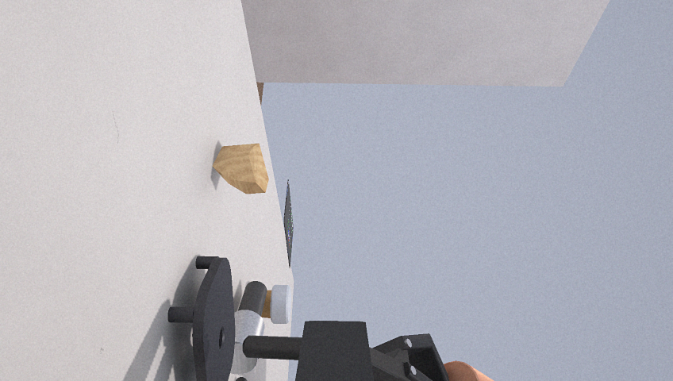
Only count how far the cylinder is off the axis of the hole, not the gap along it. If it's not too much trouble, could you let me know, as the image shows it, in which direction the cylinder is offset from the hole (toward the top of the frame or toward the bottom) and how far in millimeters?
Toward the bottom of the frame, 2.3 mm

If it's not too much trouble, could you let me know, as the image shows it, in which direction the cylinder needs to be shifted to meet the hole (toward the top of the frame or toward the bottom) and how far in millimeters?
Toward the top of the frame, 2.3 mm

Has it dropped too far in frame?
Yes

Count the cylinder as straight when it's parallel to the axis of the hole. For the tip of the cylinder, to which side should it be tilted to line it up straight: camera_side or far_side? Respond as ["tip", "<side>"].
["tip", "camera_side"]

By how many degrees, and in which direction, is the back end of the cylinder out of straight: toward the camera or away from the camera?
13°, toward the camera

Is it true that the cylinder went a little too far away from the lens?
No

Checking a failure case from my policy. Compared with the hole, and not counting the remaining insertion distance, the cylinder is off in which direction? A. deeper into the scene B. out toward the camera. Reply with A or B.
B
